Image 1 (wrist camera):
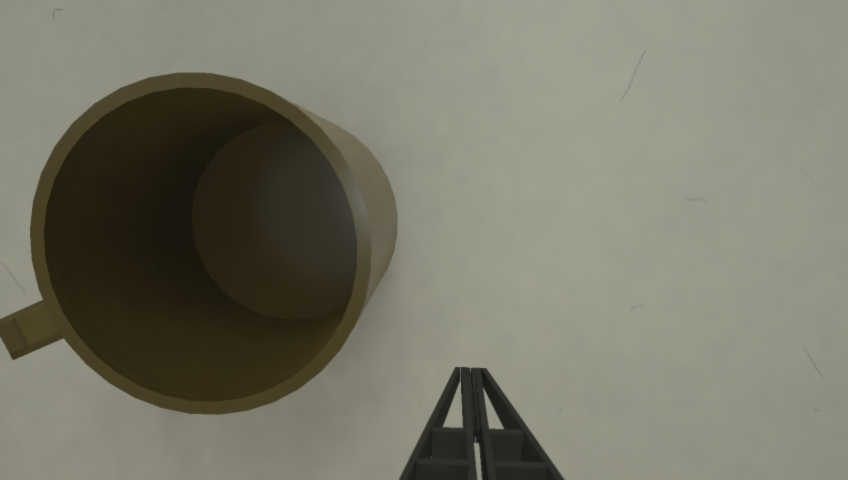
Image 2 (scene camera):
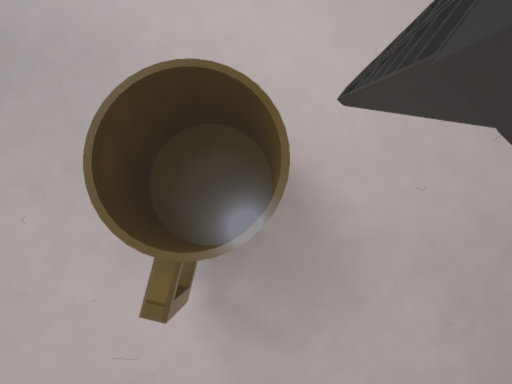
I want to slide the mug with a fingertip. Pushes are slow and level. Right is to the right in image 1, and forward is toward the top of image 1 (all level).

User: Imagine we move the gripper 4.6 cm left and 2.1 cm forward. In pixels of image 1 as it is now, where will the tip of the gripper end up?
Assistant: [305, 299]

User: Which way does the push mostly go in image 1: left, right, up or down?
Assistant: left

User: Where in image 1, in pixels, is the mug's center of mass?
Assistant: [248, 237]

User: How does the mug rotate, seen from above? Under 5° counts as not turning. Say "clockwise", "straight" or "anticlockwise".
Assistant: straight

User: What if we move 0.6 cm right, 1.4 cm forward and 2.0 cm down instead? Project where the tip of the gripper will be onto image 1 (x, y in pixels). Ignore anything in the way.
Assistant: [486, 307]

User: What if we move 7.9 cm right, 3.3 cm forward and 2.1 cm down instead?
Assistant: [726, 246]

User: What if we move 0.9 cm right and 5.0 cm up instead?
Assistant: [537, 476]

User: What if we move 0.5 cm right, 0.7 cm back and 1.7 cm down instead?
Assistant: [483, 375]
